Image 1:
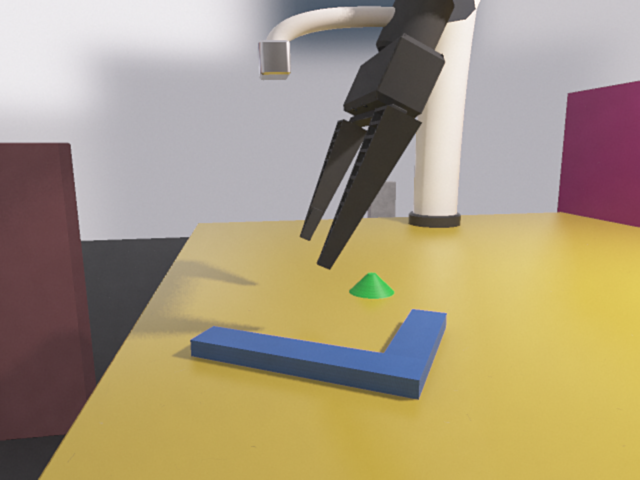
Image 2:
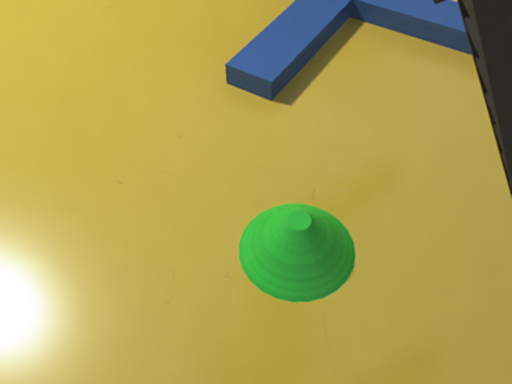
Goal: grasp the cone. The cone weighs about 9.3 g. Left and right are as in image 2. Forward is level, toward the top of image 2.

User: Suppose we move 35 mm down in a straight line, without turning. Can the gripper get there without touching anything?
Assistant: Yes
